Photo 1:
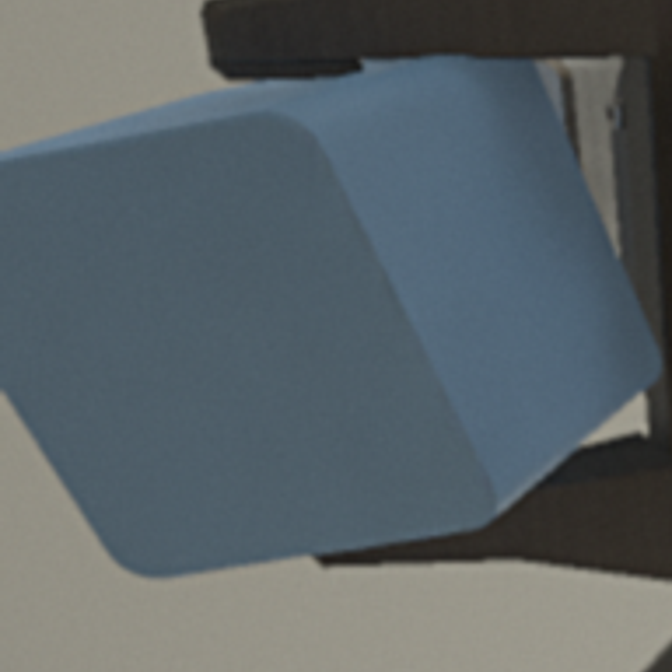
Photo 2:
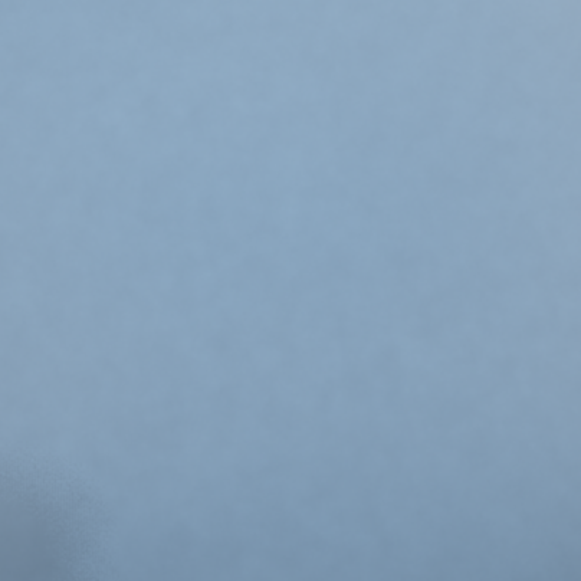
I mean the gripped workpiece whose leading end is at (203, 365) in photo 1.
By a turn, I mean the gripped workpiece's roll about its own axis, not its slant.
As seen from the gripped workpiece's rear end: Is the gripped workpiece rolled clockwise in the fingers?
Yes
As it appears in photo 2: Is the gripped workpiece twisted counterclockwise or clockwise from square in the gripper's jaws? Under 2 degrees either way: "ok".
Clockwise
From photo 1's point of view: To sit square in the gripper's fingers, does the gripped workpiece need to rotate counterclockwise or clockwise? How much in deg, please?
19.5 degrees clockwise
